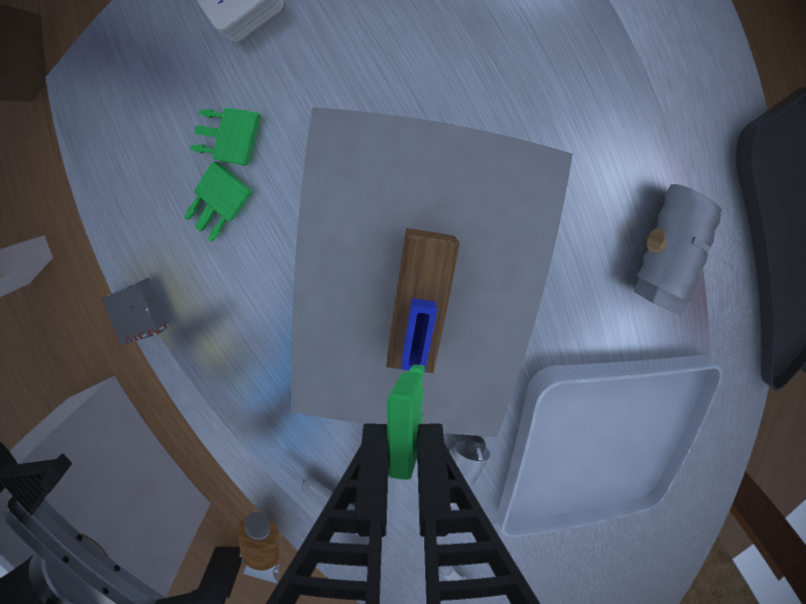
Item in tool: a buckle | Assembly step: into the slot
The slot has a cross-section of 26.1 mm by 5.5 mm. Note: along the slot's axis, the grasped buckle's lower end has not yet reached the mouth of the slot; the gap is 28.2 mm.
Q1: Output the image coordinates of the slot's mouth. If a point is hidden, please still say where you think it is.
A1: (418,340)

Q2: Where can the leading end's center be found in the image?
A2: (418,392)

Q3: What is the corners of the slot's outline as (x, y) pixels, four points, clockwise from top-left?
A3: (417,312), (430,314), (420,367), (407,365)

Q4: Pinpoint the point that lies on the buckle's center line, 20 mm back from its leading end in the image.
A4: (409,416)

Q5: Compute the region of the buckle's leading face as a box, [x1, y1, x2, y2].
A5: [412, 364, 424, 419]

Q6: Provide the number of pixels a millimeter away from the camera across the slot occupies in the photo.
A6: 2.1

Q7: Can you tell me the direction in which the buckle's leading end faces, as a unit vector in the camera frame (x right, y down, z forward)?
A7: [0.19, -0.15, 0.97]

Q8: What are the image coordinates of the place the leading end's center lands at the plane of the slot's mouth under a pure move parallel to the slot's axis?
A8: (416,357)

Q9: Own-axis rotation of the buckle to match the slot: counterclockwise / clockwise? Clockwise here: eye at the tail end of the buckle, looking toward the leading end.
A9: Clockwise

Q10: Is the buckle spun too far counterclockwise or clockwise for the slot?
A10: Counterclockwise

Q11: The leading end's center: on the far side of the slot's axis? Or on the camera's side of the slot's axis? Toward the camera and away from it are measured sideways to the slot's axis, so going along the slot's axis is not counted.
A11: Far side

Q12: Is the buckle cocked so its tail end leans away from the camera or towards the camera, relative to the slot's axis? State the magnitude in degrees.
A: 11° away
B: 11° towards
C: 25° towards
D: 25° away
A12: B

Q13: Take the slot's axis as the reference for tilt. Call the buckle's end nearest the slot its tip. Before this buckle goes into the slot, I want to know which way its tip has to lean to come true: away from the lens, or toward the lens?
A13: Toward the lens

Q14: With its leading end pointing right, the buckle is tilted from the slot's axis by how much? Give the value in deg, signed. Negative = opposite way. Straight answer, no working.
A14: +10

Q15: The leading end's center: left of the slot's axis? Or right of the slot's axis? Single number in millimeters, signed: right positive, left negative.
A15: -1.7
